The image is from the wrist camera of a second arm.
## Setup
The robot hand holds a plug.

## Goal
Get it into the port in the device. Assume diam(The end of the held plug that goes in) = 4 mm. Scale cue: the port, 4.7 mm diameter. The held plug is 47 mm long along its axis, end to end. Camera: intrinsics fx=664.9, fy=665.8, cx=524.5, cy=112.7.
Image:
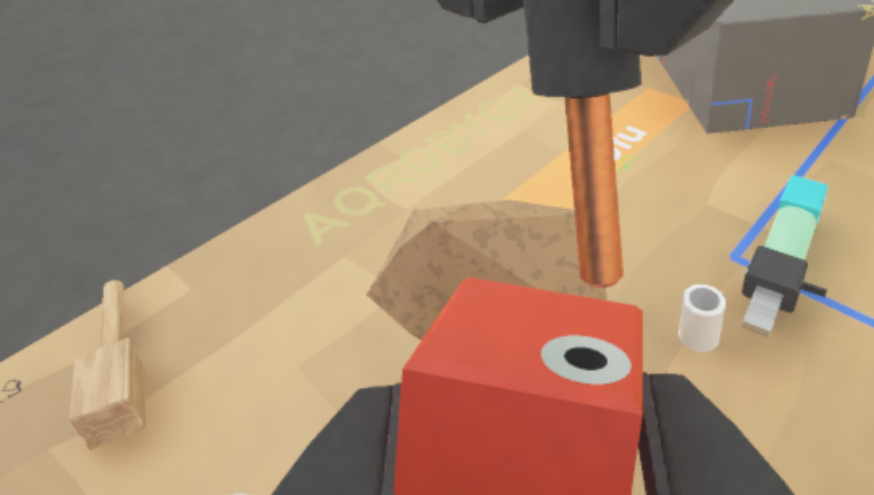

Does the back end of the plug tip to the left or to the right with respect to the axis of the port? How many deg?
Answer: Left, 11°

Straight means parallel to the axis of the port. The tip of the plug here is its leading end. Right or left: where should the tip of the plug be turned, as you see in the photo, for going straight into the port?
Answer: left

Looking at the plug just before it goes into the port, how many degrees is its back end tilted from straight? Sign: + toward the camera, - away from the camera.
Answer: +2°

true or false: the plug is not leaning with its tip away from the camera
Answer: false

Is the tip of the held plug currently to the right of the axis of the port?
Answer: Yes

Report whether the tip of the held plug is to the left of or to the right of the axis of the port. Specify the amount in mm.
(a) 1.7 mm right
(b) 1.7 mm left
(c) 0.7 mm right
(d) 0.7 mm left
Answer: c

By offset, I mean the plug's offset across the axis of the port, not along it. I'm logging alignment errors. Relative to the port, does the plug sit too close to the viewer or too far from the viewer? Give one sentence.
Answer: It sits too close to the viewer.

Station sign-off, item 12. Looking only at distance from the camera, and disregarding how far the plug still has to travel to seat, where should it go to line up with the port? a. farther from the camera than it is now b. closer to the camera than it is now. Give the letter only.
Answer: a

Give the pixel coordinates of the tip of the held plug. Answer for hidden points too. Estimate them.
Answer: [602, 281]

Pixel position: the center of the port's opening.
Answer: [585, 358]

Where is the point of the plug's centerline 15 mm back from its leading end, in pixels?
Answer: [589, 121]

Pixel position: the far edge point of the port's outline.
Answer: [587, 347]

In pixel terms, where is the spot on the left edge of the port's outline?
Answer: [563, 355]

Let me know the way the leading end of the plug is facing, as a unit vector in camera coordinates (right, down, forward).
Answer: [0.10, 0.98, 0.17]

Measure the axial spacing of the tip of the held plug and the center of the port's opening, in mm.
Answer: 11.9 mm

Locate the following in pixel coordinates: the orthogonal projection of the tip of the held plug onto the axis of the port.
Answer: [598, 251]

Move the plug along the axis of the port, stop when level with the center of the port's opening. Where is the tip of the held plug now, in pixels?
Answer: [587, 400]

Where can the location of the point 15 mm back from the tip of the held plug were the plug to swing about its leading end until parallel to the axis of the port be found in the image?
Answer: [621, 121]
